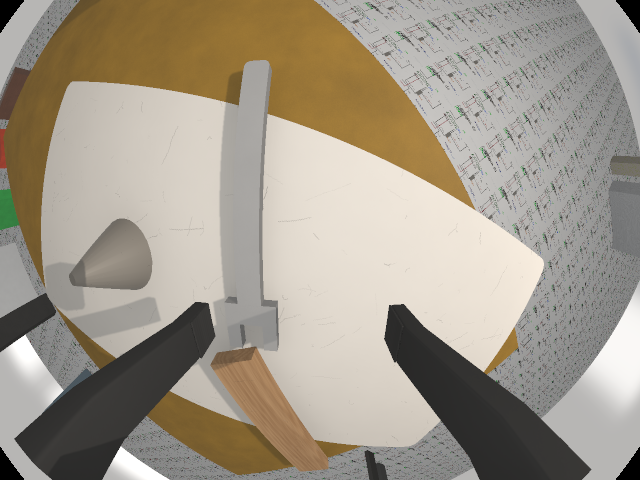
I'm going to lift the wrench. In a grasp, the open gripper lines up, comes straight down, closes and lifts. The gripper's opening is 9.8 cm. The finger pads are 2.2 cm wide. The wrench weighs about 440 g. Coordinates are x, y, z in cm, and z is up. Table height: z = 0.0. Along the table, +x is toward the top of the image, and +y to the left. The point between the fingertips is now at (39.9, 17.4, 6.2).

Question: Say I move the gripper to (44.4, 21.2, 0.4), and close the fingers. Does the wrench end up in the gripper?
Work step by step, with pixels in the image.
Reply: Open fingertips: (191, 227) and (316, 225)
Their height above the table: 0.4 cm
Way in: clear.
The fingers overlap it by 0.7 cm from their tips.
Width at the pads: 1.9 cm
Once gripped, the pads press on it head-on.
Weight: about 440 g
Center of mass: (248, 226), 0.1 cm horizontally from the middle of where it's gripped
The pads can hold that.
Answer: Yes.

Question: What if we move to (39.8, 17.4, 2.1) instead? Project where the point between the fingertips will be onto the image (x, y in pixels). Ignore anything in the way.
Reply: (301, 294)

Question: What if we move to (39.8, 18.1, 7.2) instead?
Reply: (282, 338)

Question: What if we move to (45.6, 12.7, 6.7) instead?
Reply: (395, 221)

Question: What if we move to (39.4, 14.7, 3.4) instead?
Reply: (341, 308)

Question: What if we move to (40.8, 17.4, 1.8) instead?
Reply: (300, 280)

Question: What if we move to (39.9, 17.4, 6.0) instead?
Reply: (297, 324)

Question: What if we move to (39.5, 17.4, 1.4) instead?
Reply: (301, 294)
